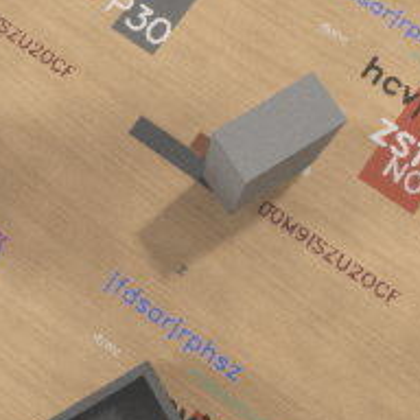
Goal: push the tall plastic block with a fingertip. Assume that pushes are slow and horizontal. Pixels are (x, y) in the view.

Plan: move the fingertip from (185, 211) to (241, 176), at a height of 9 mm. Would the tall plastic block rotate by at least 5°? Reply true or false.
false
